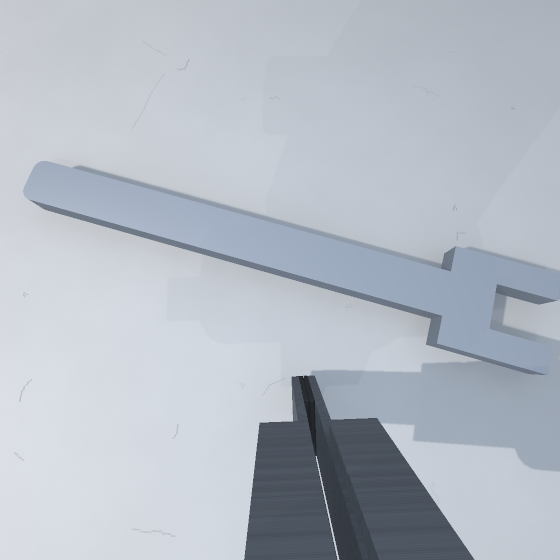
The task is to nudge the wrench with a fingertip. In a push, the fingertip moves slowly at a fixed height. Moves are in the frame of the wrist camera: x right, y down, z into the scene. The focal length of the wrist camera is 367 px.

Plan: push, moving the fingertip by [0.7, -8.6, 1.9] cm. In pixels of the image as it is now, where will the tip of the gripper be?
[315, 211]

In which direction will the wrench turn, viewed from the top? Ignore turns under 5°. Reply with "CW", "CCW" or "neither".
CCW
